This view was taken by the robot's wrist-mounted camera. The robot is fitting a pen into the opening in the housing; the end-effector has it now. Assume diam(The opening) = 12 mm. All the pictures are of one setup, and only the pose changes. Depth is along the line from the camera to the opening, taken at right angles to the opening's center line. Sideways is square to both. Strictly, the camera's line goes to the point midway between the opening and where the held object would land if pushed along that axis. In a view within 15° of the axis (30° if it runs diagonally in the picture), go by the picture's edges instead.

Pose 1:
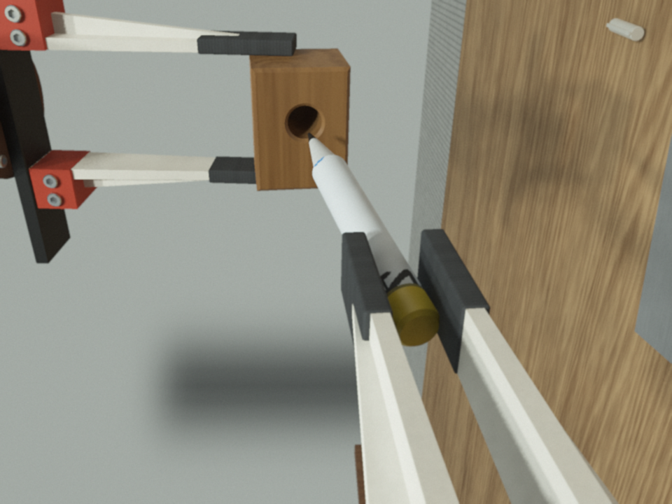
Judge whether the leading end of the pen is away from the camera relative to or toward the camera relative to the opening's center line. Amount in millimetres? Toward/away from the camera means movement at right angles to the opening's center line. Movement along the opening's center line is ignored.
Away, 0.1 mm
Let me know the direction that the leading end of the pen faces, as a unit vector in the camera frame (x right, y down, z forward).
[-0.28, -0.58, 0.77]
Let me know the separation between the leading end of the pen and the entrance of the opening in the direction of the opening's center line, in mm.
11.4 mm

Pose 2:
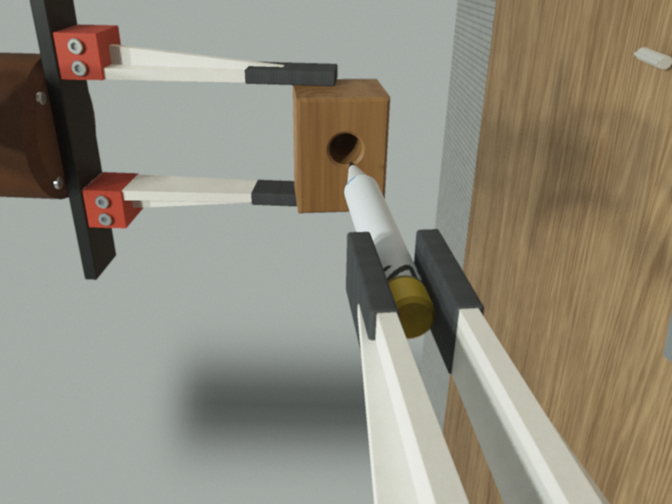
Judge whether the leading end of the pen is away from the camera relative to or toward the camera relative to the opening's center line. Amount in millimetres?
0.0 mm
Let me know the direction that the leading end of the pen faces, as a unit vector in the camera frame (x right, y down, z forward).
[-0.11, -0.46, 0.88]
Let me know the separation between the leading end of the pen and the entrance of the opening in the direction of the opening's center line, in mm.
14.5 mm

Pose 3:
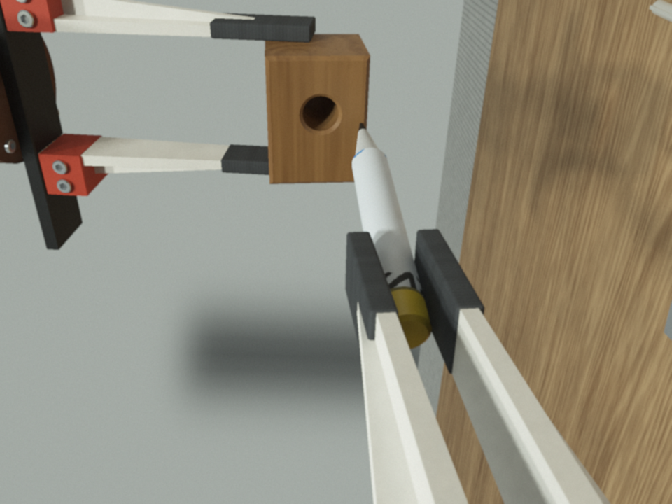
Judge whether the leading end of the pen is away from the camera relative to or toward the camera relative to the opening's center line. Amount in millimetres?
Away, 7.1 mm
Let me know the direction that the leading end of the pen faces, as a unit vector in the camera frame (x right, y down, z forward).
[-0.07, -0.62, 0.78]
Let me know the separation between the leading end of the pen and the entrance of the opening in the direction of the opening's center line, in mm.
0.4 mm

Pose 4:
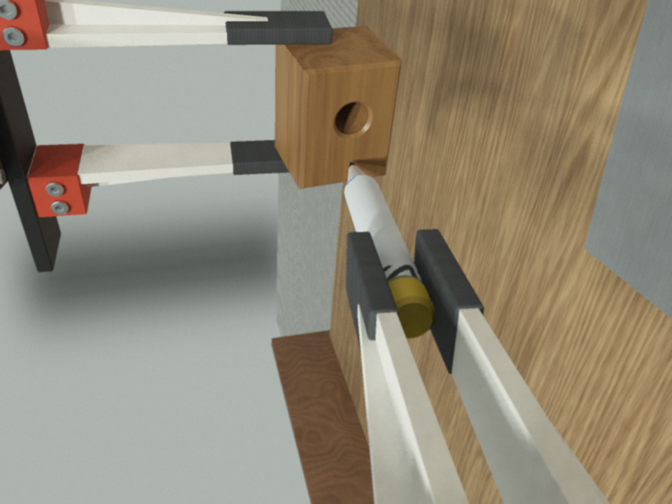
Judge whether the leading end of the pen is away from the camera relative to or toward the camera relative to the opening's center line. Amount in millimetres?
Away, 12.3 mm
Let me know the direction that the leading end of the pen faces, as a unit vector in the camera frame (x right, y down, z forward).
[-0.11, -0.46, 0.88]
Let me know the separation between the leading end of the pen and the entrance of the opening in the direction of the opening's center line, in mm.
2.2 mm

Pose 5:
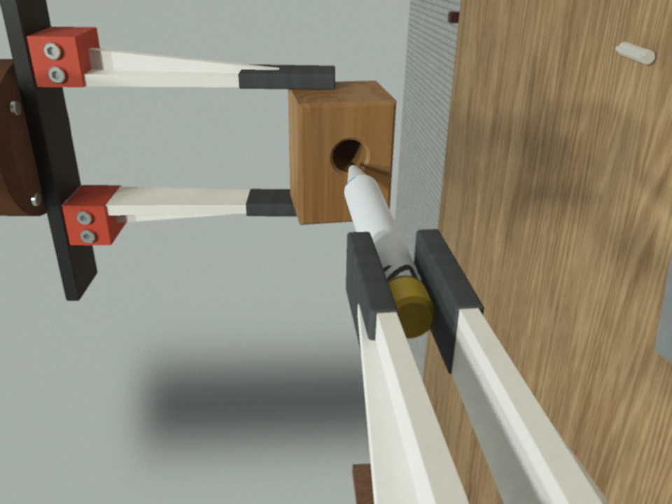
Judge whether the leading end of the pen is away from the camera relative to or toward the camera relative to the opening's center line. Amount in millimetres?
Away, 1.5 mm
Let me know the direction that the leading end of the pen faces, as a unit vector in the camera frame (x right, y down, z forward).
[-0.11, -0.46, 0.88]
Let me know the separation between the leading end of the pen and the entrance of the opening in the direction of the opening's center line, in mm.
1.4 mm

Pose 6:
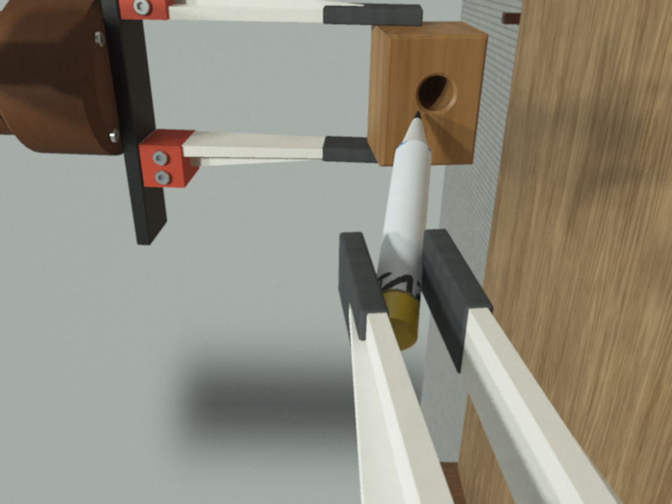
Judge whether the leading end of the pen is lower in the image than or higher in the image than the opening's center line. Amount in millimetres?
Lower, 4.8 mm
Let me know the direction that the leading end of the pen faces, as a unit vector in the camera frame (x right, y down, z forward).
[0.15, -0.66, 0.73]
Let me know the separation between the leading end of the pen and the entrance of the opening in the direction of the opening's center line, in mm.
4.2 mm

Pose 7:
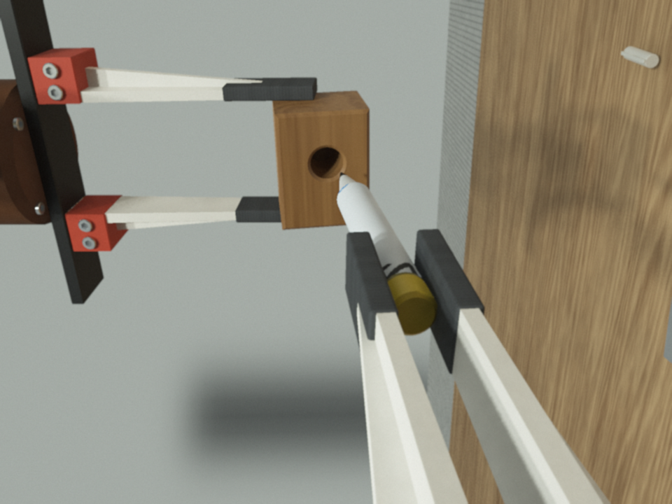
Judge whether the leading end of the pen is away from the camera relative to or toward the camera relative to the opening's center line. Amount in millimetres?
Away, 1.4 mm
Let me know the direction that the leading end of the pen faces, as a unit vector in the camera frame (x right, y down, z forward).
[-0.15, -0.42, 0.90]
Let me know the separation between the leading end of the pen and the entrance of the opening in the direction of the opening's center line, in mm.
10.4 mm

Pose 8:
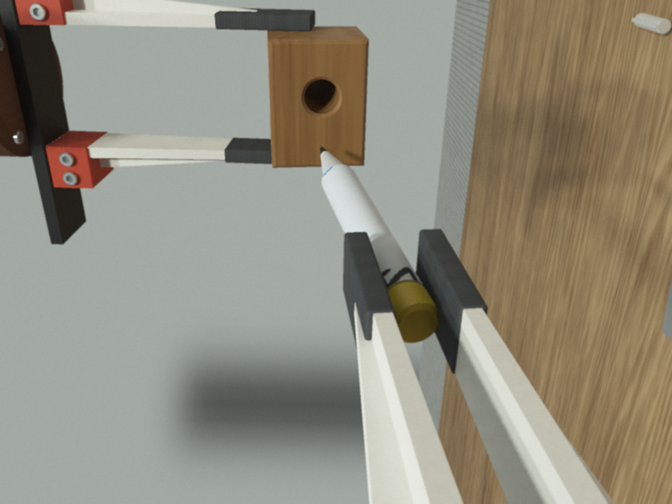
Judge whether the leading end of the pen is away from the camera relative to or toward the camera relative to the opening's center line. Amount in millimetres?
Away, 13.7 mm
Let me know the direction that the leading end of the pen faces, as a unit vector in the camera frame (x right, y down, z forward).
[-0.23, -0.52, 0.82]
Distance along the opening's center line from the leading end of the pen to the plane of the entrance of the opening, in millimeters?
Hard to tell from nearly end-on: roughly 3 to 26 mm. A side view would help.
